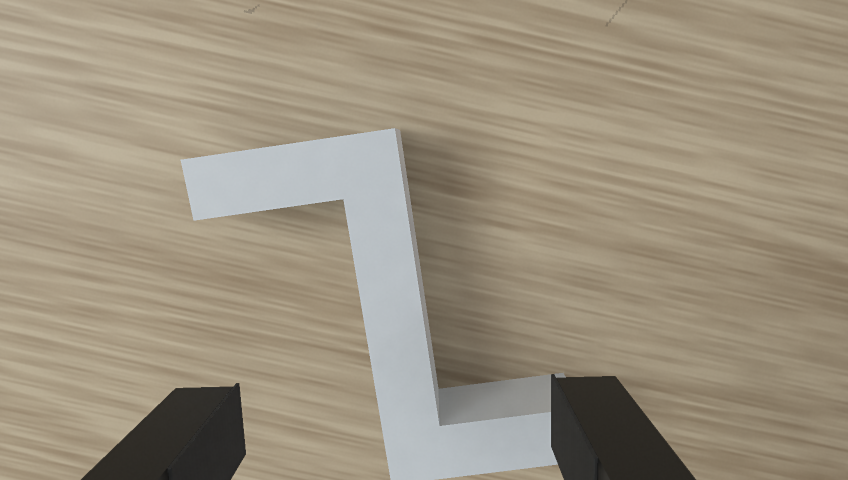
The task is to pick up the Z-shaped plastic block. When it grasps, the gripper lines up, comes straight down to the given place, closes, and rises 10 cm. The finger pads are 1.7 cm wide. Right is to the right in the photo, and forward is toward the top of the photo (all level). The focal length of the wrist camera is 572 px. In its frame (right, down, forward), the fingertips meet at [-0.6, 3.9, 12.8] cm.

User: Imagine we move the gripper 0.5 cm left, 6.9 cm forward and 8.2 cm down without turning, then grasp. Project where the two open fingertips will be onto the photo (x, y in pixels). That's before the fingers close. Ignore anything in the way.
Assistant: [294, 118] and [494, 111]

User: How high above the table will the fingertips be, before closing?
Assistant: 0.6 cm

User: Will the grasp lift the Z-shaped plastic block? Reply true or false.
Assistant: false

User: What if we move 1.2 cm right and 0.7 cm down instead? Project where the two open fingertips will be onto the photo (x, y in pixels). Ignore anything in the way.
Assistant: [304, 405] and [598, 397]

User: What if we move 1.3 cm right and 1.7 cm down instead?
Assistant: [314, 387] and [587, 380]
